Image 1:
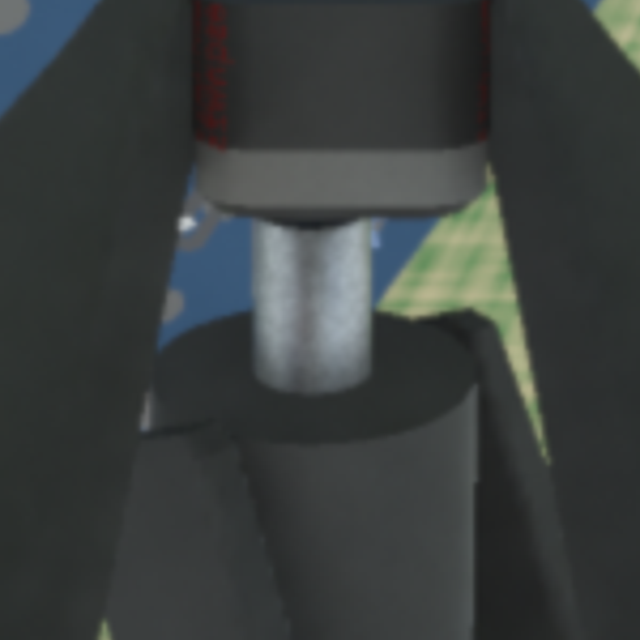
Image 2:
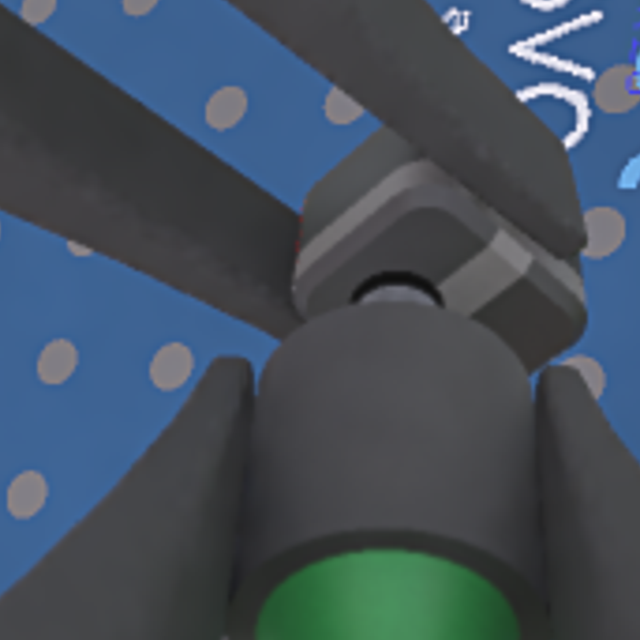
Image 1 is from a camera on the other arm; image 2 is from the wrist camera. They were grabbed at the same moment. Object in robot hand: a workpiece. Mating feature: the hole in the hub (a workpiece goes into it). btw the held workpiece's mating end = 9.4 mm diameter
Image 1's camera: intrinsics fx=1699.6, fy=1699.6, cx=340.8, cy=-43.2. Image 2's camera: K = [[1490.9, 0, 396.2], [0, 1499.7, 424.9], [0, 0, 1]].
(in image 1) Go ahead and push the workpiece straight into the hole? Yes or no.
Yes. It's lined up and straight, so slide it straight in.
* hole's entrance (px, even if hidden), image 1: [311, 185]
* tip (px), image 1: [311, 209]
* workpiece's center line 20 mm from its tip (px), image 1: [313, 447]
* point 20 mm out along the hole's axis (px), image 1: [312, 424]
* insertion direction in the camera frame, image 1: [0.00, -0.98, -0.19]
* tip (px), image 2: [396, 321]
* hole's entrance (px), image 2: [397, 309]
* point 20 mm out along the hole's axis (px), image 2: [392, 447]
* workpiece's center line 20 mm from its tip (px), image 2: [392, 462]
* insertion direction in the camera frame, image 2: [0.02, -0.68, 0.73]
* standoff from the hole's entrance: 2 mm
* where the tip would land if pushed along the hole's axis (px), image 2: [397, 309]
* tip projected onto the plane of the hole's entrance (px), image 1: [311, 185]
